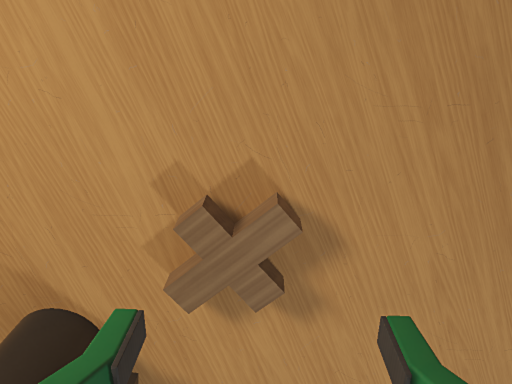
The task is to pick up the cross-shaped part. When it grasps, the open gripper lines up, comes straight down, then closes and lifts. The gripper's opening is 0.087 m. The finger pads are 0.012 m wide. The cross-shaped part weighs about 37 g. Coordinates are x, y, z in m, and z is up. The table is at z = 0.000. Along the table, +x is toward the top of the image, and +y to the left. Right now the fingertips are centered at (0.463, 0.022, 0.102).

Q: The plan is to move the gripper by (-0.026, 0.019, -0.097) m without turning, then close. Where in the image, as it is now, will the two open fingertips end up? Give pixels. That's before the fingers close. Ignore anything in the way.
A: (164, 254) and (302, 258)

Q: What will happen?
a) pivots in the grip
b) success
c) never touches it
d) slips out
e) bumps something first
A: b

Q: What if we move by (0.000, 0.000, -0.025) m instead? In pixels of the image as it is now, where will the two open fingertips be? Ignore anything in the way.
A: (162, 284) and (362, 289)

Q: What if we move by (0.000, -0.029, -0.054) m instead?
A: (233, 252) and (407, 256)

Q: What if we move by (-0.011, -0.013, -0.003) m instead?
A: (184, 341) and (407, 347)
